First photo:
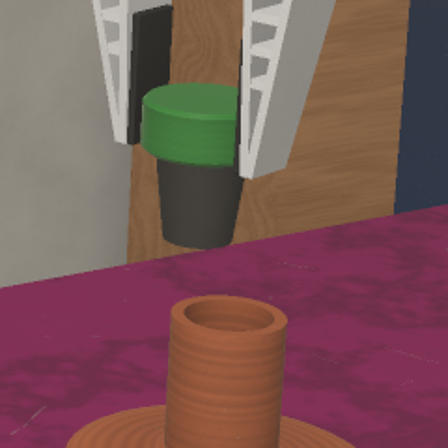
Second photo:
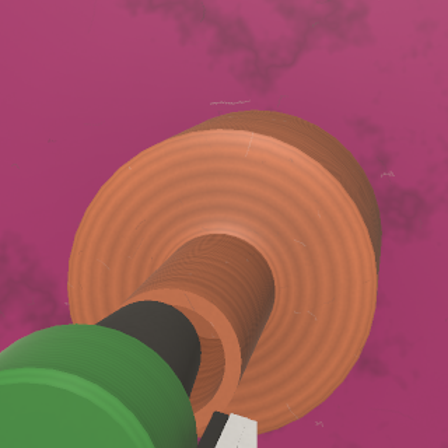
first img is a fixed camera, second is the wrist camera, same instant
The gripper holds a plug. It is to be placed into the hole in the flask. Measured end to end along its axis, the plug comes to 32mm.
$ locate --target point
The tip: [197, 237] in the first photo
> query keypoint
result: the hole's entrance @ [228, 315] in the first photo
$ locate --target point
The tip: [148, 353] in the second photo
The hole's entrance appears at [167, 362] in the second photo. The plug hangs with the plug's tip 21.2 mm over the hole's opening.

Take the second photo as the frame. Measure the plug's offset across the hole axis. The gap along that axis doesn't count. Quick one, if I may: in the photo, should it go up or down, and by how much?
Down, 11.7 mm
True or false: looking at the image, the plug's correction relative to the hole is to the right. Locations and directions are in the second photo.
False
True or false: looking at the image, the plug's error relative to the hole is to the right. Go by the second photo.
True
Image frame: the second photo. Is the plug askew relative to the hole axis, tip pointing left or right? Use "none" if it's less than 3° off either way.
none
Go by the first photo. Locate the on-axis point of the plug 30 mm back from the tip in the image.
[204, 108]
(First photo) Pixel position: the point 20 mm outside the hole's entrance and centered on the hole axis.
[234, 231]
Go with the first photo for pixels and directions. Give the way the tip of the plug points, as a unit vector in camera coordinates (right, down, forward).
[0.00, 0.97, 0.25]
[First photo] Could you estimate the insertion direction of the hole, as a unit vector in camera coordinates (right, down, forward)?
[0.00, 0.97, 0.25]
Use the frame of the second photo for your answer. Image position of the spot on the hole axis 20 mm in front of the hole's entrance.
[120, 429]
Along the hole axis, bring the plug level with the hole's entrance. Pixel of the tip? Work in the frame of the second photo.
[193, 295]
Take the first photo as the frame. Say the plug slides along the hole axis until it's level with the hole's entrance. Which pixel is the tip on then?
[192, 327]
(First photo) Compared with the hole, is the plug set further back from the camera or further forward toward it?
Further forward
